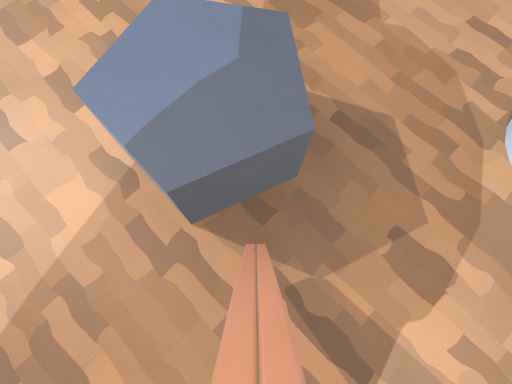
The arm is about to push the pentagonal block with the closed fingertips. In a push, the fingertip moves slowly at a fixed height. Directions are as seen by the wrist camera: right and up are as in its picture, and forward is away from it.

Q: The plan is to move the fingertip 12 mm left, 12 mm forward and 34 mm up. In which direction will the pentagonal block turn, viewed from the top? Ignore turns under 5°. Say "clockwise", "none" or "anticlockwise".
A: none
